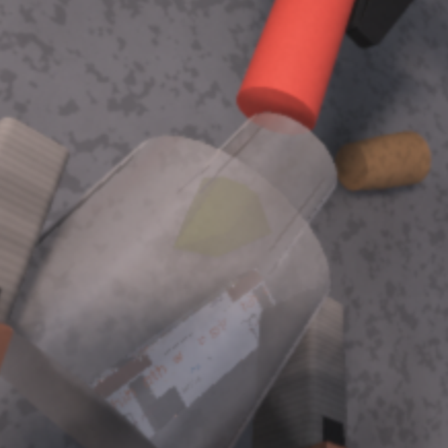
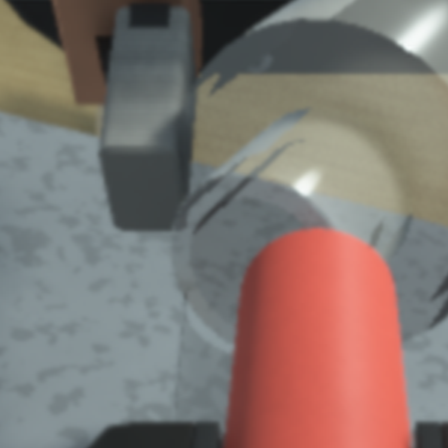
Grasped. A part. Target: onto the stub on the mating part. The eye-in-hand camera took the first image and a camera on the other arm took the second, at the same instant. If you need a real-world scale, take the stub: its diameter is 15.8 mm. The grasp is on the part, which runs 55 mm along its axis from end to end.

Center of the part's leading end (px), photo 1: (289, 157)
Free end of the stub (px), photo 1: (275, 111)
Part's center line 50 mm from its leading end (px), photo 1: (99, 380)
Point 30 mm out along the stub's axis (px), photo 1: (223, 259)
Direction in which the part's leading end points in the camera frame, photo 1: [0.49, -0.61, 0.63]
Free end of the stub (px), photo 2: (317, 300)
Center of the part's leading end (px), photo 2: (258, 270)
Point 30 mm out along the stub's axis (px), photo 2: (317, 180)
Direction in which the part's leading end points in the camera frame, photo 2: [-0.36, 0.57, -0.73]
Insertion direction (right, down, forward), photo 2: [0.00, 0.63, -0.78]
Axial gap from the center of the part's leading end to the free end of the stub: 6.5 mm
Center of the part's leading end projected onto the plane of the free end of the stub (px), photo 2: (255, 300)
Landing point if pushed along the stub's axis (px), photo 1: (298, 129)
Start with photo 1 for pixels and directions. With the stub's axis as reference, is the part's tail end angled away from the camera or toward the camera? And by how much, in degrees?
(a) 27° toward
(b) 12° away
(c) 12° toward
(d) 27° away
c
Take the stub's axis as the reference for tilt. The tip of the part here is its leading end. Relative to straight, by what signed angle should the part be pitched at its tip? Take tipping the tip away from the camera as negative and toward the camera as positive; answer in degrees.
+12°
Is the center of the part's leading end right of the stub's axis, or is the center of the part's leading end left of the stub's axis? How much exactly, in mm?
Right, 5.2 mm
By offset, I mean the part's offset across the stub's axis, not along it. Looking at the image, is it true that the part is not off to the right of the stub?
No
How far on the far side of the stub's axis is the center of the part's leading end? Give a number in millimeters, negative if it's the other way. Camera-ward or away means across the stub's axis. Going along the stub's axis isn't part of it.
3.5
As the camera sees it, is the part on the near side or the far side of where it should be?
the far side
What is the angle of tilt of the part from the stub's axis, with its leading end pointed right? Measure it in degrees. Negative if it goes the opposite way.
18
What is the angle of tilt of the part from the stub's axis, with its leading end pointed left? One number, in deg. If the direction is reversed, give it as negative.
-18
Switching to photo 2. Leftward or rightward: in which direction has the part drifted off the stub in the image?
Leftward
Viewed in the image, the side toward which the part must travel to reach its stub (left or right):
Right
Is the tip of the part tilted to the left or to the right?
The tip is tilted to the left.
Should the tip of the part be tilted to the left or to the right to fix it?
The tip should be tilted to the right.
